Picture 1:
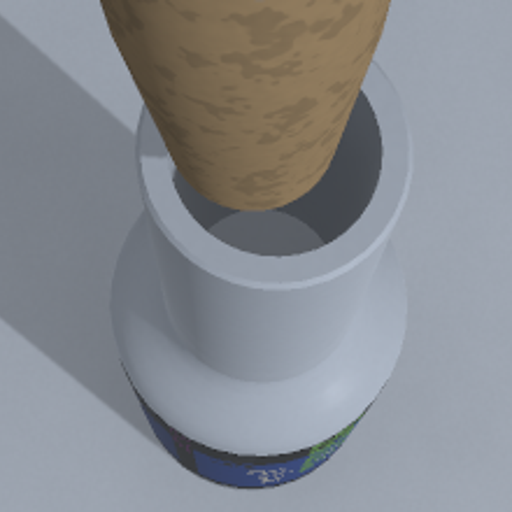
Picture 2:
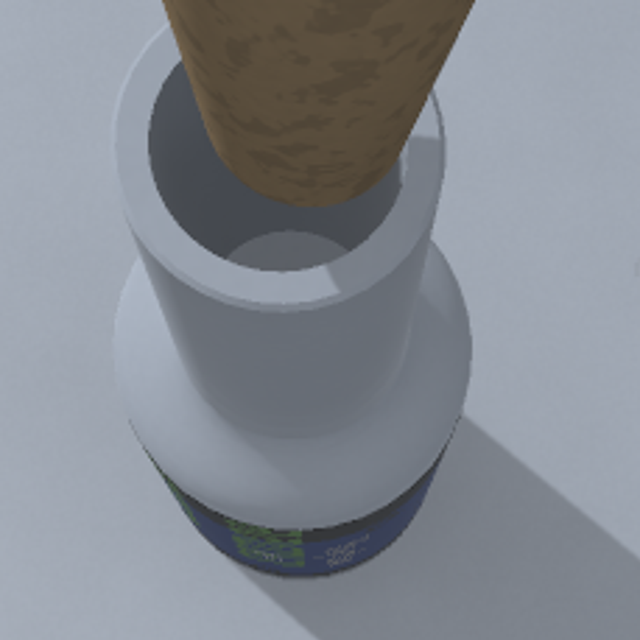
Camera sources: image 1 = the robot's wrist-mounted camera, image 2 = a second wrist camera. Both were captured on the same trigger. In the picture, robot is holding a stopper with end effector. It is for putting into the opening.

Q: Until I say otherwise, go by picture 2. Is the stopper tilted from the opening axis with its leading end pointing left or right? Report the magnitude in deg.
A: 2° left
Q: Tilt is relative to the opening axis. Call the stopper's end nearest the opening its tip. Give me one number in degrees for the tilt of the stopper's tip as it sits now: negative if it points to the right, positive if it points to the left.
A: +2°
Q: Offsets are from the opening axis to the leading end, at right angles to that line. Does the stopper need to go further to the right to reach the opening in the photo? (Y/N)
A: N
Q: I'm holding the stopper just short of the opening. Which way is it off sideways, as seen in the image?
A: Right.
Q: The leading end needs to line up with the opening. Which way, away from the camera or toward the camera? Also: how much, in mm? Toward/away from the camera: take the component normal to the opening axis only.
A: 0 mm
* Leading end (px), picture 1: (252, 125)
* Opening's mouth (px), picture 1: (275, 150)
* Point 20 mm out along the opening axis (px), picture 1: (289, 11)
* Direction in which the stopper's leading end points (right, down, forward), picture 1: [-0.02, 0.06, 1.00]
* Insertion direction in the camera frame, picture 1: [-0.05, 0.05, 1.00]
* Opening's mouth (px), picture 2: (278, 144)
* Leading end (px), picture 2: (307, 104)
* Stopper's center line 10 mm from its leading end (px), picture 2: (313, 16)
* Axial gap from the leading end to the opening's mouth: 5 mm
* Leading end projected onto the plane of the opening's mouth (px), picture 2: (308, 141)
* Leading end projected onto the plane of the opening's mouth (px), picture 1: (250, 153)
